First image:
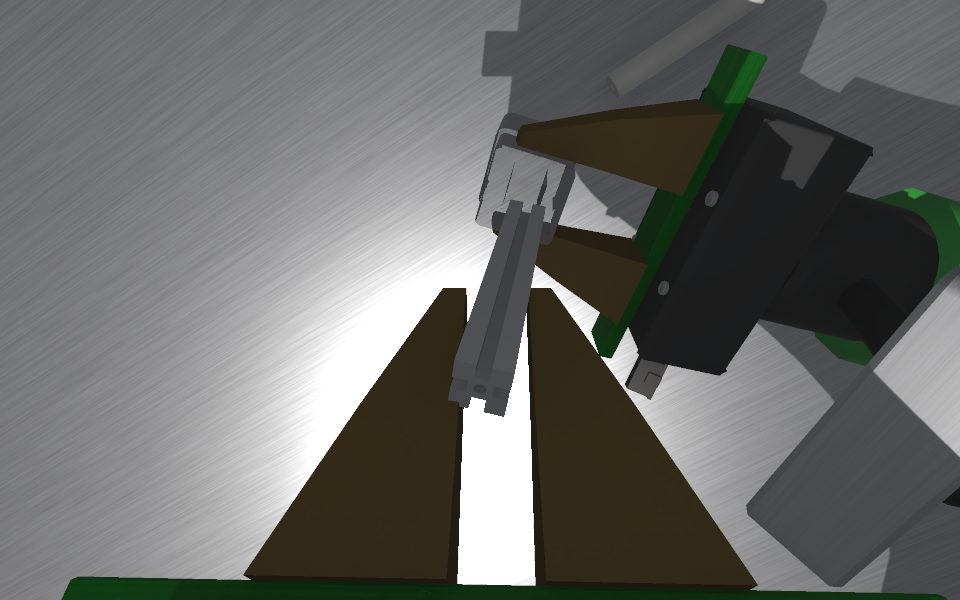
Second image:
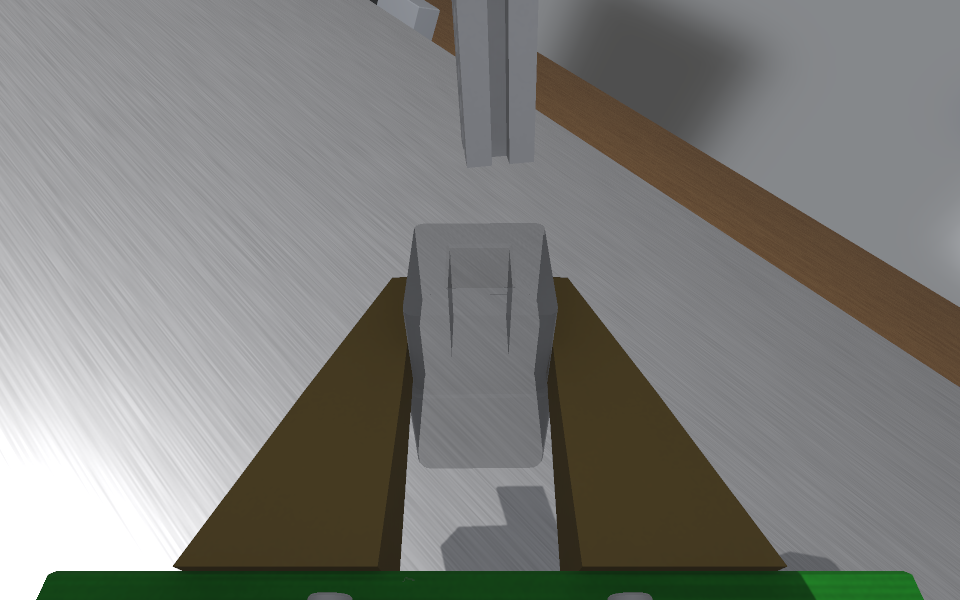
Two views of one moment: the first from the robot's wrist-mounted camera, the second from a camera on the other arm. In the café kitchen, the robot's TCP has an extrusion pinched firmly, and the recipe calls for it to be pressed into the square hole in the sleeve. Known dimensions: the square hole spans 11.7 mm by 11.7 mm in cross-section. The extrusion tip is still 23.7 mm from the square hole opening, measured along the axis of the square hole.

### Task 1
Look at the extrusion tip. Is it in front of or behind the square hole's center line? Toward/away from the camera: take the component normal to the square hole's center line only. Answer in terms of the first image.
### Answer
in front
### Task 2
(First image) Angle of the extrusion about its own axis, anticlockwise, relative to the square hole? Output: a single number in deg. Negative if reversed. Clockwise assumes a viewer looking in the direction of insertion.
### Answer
6
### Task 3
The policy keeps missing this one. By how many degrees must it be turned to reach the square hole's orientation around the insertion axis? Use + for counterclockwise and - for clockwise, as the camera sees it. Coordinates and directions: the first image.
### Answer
-6°
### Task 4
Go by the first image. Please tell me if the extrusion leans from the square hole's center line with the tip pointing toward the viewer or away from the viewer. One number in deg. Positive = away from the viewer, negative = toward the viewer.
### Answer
-2
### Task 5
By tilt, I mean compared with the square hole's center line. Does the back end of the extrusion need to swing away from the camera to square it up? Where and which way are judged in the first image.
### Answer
No
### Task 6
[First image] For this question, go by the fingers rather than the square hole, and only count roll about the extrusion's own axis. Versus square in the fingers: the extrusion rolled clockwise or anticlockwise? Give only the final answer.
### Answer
clockwise
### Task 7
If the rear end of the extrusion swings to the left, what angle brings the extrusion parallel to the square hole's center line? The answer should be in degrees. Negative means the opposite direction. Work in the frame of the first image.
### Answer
-3
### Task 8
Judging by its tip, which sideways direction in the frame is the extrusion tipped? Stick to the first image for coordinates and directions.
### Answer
Right
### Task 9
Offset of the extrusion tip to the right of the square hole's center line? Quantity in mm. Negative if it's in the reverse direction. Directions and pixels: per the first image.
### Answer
1.2
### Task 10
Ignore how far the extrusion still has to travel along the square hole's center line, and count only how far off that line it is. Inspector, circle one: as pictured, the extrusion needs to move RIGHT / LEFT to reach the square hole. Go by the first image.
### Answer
Left
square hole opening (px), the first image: (523, 198)
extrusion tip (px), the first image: (524, 219)
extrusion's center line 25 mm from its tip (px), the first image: (514, 260)
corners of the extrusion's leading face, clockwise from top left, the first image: (510, 199), (546, 206), (538, 238), (504, 231)
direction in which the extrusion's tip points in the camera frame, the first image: [0.18, -0.52, 0.83]
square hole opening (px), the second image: (479, 264)
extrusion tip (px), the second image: (496, 150)
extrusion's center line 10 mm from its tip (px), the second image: (494, 84)
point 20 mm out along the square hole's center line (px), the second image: (479, 169)
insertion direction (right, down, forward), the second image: [0.00, 0.72, 0.69]
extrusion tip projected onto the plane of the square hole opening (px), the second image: (493, 267)
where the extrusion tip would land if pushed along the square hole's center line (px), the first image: (528, 192)
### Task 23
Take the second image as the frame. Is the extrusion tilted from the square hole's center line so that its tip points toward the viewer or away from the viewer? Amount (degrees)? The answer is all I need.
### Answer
2° toward
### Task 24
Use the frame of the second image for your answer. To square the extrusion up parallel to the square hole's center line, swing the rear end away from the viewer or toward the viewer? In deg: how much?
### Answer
2° toward
